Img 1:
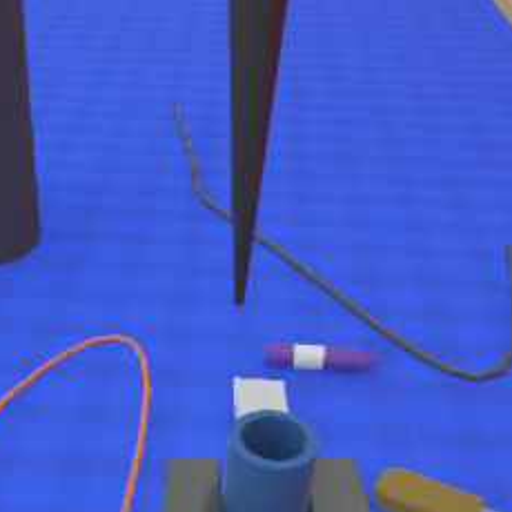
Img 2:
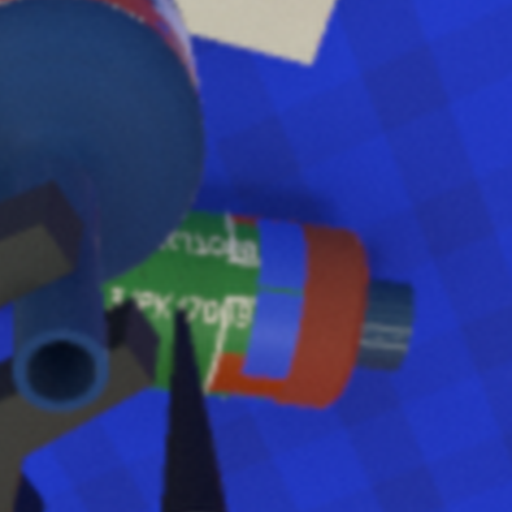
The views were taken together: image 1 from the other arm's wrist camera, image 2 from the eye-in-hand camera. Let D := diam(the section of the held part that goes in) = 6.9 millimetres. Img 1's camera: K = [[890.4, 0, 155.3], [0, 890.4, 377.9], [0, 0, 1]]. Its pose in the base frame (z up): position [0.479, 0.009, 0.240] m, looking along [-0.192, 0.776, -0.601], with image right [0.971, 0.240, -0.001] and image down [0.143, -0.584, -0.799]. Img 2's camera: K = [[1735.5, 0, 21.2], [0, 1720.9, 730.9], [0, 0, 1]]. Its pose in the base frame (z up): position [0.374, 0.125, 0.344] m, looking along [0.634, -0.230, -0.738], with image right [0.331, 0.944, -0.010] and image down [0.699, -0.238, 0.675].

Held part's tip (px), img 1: (238, 302)
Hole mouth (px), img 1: (274, 437)
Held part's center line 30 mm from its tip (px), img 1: (253, 78)
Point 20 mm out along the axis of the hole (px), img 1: (294, 299)
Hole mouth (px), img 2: (61, 371)
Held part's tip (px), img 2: (181, 312)
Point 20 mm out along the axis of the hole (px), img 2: (65, 472)
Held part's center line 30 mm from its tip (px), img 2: (191, 471)
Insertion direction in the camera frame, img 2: [-0.01, -0.70, 0.72]
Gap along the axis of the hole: 8.5 mm
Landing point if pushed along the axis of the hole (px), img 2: (175, 272)
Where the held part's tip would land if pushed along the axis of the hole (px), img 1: (233, 355)
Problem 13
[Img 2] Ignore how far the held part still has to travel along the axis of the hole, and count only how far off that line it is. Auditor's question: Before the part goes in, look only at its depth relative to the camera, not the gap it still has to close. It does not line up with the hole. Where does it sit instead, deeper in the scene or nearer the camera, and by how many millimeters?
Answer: Nearer the camera, 11.2 mm
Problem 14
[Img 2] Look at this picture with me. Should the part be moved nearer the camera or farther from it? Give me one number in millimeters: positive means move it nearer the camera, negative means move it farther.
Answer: -11.2 mm
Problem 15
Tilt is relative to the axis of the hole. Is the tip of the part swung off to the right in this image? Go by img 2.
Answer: Yes.
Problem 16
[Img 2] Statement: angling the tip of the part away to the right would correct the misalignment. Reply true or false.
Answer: false
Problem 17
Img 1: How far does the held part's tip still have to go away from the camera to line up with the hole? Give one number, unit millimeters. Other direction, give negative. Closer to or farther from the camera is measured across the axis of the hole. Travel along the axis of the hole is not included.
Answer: -16.5
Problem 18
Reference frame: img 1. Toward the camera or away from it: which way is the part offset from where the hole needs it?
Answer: Away
